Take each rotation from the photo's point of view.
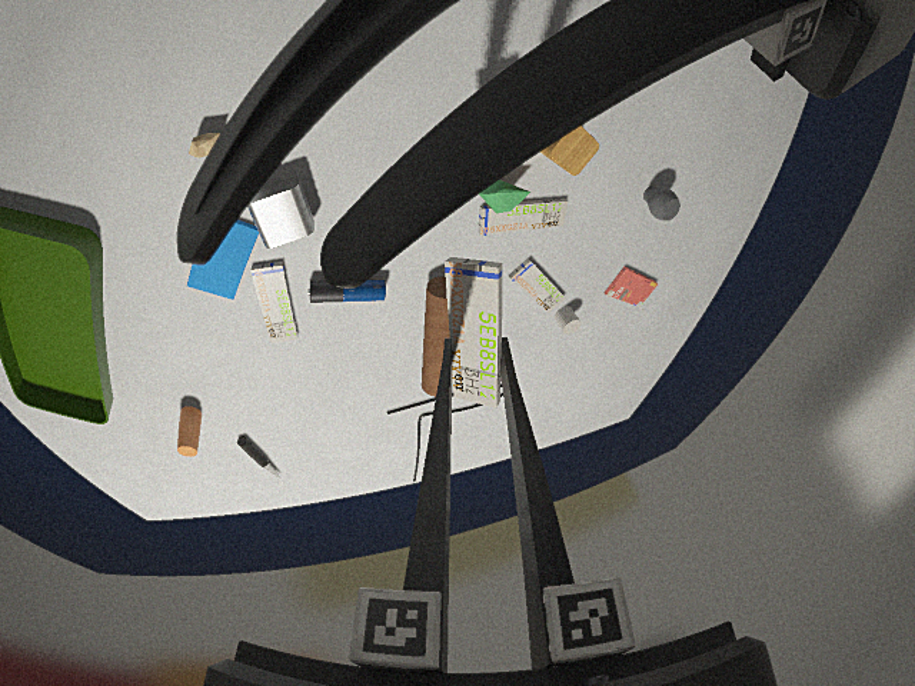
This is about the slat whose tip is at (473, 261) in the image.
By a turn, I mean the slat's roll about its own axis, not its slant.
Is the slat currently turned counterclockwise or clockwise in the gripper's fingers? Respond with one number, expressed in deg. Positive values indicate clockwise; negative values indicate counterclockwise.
24.4
